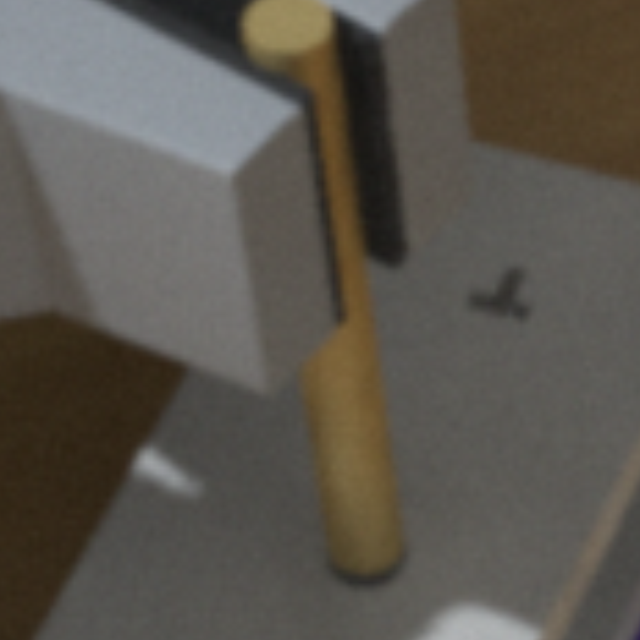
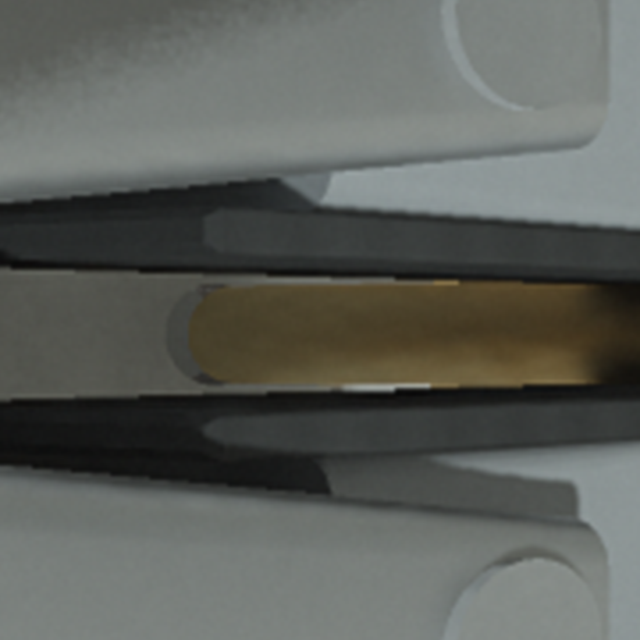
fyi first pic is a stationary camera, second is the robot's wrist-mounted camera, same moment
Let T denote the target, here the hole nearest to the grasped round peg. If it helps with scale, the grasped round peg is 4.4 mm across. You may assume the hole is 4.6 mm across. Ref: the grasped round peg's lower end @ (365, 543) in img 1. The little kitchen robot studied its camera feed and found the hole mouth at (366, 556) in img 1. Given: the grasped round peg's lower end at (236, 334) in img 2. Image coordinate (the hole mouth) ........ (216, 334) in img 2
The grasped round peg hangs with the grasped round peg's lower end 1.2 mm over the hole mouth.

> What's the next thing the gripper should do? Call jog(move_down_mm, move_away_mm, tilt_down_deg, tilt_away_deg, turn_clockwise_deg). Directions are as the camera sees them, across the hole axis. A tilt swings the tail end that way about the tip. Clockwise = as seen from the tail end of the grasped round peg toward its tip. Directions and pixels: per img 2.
jog(0.0, -0.1, 0, 0, 0)
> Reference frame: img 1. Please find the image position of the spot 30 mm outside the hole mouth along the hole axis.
(312, 189)
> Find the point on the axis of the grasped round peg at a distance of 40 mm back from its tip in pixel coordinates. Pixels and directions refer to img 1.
(289, 32)
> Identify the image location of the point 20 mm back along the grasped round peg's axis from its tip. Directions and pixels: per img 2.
(556, 334)
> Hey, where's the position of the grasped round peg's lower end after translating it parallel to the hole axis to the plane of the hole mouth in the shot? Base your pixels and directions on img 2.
(218, 334)
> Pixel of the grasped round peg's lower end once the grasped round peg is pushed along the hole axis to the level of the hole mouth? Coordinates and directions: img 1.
(367, 557)
